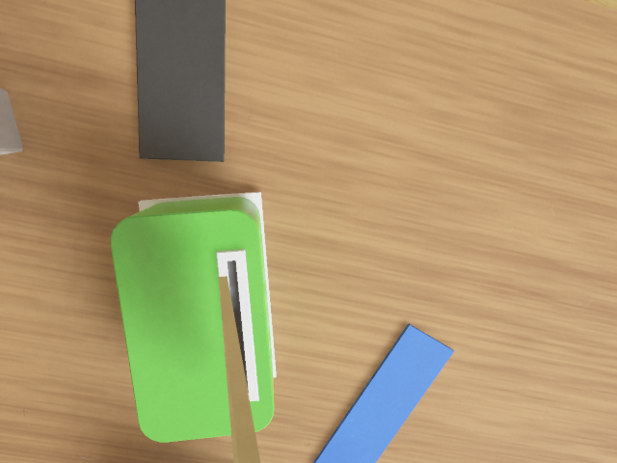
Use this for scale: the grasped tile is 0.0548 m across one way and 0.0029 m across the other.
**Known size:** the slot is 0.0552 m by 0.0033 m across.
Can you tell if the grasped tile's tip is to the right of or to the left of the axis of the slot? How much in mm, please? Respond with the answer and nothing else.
left, 2.1 mm

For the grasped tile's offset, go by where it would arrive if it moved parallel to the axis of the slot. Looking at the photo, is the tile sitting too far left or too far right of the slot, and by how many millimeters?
Too far left, 2.1 mm

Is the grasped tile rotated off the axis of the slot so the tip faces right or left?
left

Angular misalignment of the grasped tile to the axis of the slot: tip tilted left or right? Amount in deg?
left, 7°

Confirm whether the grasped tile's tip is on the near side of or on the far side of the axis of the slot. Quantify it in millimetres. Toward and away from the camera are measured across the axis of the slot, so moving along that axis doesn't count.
far side, 1.5 mm

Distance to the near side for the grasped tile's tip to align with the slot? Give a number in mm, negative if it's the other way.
+1.5

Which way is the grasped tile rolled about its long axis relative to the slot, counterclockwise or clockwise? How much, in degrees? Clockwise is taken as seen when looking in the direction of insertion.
clockwise, 1°

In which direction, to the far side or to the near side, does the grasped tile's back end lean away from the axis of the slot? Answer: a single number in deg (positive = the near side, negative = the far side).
+2

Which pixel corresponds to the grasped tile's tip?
(228, 351)

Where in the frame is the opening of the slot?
(238, 329)

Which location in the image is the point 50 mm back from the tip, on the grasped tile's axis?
(239, 441)

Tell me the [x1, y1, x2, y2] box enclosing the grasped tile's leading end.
[218, 275, 238, 422]

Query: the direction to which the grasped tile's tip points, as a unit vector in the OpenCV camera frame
[-0.21, -0.18, 0.96]

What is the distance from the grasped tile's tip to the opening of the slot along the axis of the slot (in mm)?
16.6 mm

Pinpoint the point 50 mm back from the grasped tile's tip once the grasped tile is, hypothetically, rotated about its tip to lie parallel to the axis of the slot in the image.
(211, 444)

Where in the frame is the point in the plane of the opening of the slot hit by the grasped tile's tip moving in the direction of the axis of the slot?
(232, 332)

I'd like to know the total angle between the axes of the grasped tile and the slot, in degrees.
8°
